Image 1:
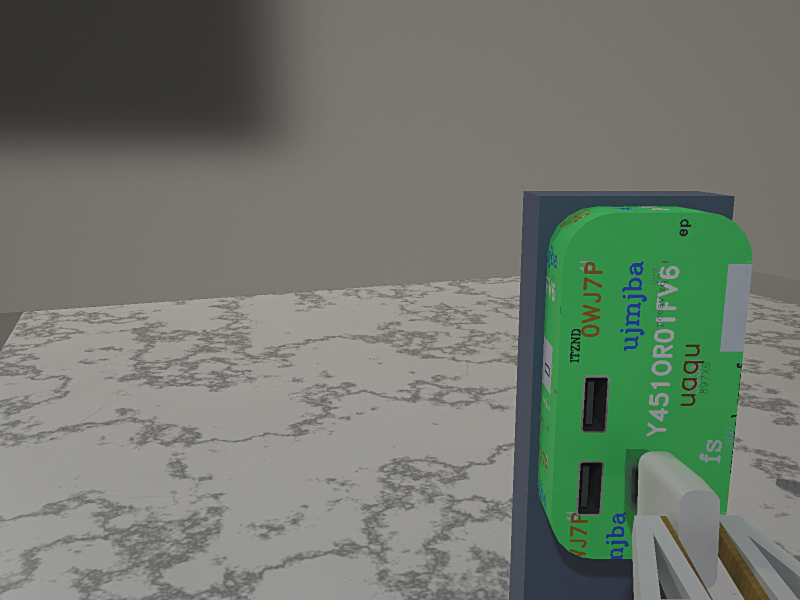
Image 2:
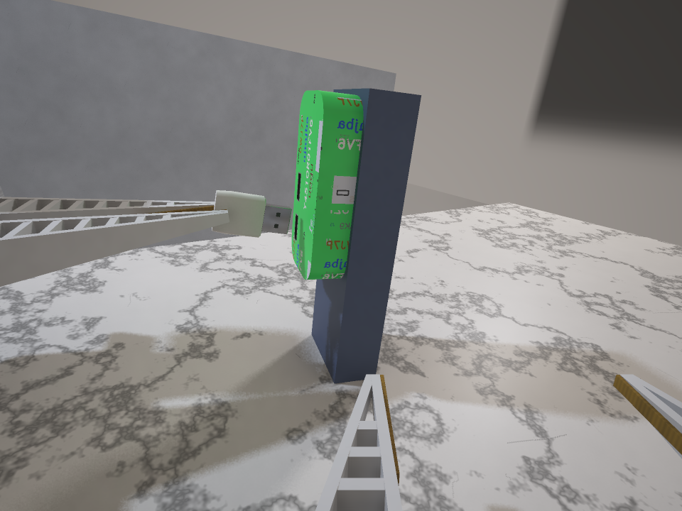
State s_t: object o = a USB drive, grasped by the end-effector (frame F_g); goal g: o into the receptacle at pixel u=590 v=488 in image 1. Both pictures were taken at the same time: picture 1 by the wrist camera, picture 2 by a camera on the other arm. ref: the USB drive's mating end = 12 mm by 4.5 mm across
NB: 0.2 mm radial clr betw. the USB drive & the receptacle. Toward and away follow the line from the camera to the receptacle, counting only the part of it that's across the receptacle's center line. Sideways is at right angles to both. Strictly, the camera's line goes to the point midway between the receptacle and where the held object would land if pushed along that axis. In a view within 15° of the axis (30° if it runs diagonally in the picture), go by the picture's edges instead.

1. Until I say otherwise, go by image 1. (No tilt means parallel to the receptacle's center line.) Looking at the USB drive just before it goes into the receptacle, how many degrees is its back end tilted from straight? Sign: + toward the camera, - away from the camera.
+6.0°
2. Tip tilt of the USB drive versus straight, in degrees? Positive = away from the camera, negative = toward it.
+6.0°
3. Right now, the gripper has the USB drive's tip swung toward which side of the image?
Left
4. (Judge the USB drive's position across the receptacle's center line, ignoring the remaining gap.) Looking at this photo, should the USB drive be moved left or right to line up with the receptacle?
It should be moved left.
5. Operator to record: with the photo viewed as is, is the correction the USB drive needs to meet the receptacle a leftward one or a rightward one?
Leftward
